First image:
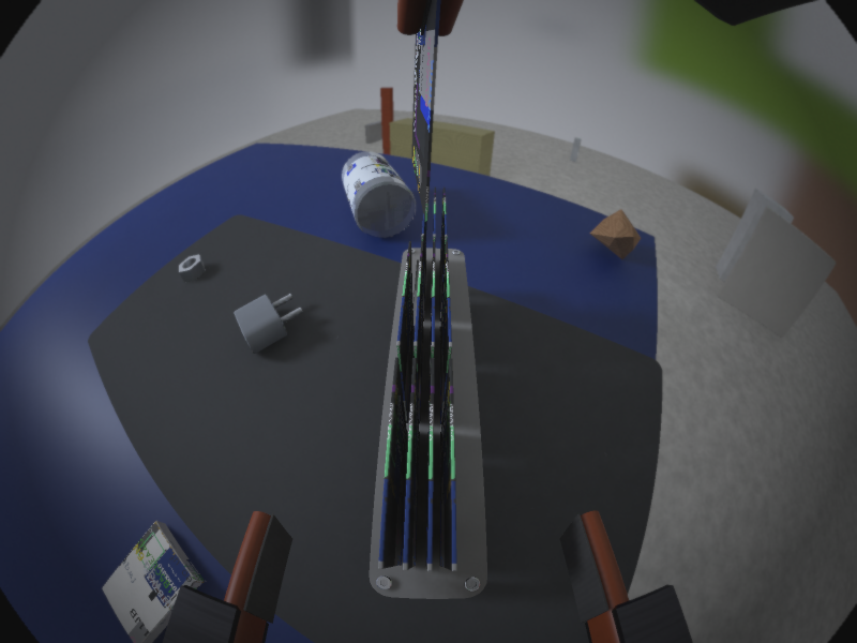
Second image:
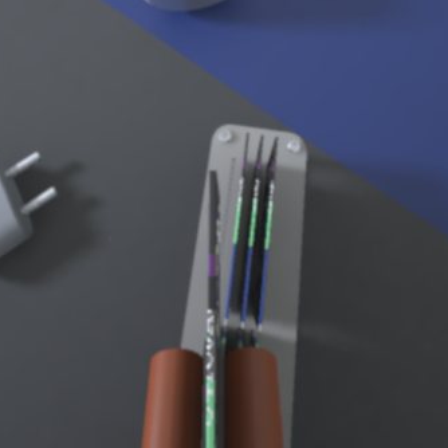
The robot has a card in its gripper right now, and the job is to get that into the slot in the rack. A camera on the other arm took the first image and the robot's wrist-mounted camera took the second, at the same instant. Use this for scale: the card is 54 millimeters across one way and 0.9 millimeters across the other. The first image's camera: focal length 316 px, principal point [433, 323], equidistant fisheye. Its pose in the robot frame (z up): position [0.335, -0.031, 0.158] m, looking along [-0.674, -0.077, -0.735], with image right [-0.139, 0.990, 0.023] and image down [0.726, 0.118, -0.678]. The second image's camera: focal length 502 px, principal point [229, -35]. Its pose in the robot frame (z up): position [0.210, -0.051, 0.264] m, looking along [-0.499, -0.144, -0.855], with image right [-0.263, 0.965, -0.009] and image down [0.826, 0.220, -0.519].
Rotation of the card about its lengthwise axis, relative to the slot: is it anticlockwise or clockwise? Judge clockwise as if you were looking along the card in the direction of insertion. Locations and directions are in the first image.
Anticlockwise

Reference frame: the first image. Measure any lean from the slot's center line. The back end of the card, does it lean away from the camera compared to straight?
No

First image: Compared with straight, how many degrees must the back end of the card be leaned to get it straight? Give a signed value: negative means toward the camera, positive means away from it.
+4.0°

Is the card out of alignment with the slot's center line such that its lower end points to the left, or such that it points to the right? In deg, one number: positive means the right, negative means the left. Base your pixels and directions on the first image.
-1.5

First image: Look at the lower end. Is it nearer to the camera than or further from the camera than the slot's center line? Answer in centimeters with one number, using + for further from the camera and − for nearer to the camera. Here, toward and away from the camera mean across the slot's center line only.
-2.41

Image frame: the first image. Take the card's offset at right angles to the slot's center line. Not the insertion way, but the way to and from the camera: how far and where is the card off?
24.1 mm too close to the camera

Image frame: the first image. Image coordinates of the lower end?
[418, 184]

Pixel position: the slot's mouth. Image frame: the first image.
[415, 286]

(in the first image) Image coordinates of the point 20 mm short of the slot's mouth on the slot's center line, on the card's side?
[415, 259]

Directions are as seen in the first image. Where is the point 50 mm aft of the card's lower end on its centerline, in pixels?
[423, 55]

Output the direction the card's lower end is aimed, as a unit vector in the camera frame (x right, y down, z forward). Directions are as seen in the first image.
[-0.05, 0.62, 0.78]

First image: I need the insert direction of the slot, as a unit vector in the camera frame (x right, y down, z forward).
[-0.02, 0.68, 0.73]

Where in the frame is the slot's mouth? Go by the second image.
[224, 229]

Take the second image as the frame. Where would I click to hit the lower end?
[218, 318]

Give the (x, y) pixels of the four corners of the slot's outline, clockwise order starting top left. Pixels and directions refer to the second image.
[231, 160], [235, 160], [216, 309], [213, 308]

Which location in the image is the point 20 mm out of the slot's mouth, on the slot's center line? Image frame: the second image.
[224, 225]

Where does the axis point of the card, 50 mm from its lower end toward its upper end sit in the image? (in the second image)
[215, 370]

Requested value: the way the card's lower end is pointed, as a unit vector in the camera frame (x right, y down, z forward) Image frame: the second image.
[-0.01, 0.46, 0.89]

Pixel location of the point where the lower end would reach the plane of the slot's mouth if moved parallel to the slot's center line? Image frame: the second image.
[223, 302]

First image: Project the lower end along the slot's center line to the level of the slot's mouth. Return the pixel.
[419, 316]
